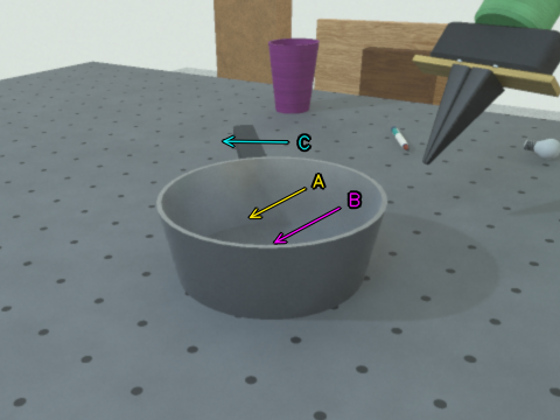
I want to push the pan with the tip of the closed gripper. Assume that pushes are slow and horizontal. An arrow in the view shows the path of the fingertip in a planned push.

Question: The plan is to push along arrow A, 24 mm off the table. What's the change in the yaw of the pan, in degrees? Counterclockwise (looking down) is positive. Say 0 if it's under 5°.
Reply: 17
